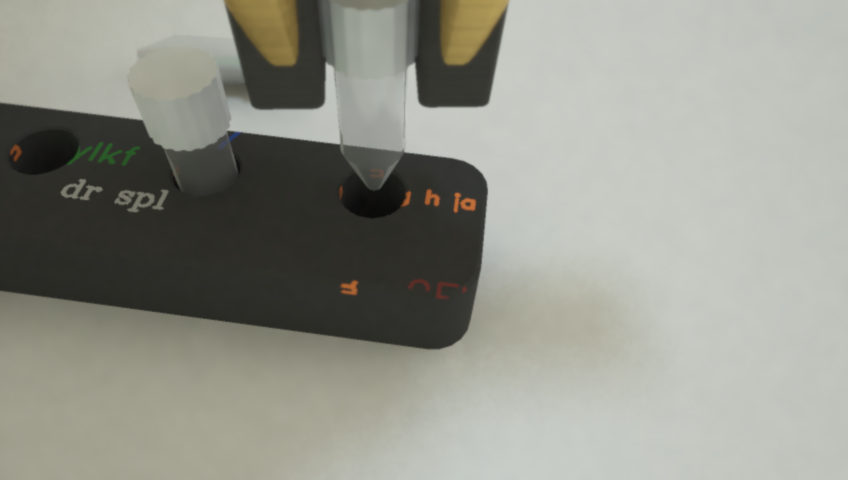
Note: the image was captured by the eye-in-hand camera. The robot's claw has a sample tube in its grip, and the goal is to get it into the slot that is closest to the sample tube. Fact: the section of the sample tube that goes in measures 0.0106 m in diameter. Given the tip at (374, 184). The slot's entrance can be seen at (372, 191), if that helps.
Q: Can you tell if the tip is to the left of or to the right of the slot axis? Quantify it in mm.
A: Right, 0.3 mm
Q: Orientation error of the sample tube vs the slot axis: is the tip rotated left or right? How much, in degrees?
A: 0.0 degrees
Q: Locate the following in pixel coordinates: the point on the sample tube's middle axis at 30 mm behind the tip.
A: (369, 34)
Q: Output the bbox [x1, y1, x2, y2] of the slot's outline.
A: [339, 167, 405, 216]
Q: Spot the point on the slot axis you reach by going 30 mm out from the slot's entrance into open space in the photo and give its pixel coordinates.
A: (367, 44)
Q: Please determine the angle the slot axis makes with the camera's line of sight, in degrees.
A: 42.2 degrees
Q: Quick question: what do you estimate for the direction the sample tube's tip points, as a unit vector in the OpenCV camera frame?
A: [-0.04, 0.61, 0.79]
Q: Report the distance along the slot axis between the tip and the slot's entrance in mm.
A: 1.7 mm
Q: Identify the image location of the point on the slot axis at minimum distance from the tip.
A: (372, 184)
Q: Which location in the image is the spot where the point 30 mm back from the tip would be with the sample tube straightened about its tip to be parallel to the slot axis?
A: (369, 34)
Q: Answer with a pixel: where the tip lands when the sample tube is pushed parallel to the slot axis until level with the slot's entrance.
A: (374, 191)
